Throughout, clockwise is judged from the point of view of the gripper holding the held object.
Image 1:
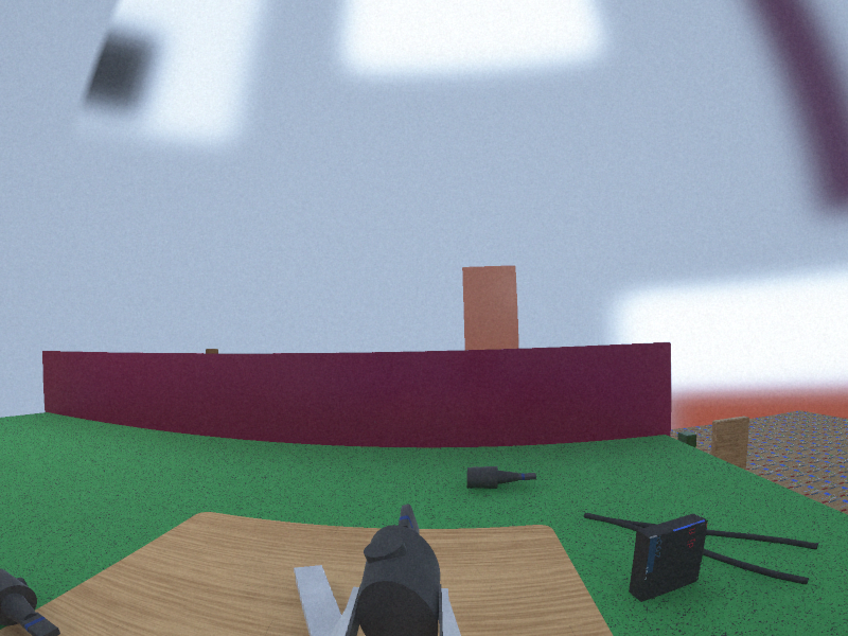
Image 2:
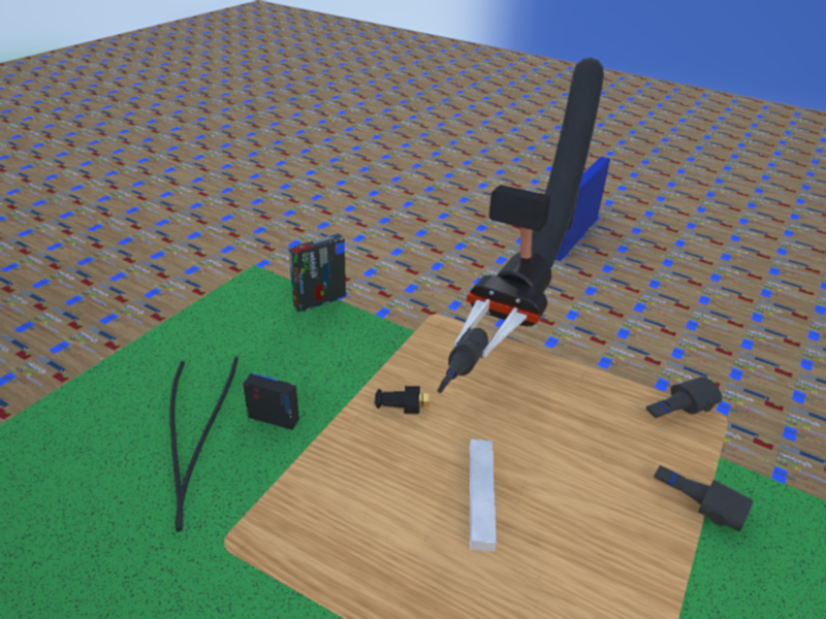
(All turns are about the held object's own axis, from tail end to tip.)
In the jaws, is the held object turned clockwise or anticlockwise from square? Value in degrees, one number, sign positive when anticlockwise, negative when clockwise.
16
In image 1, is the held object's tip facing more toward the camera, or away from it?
Away
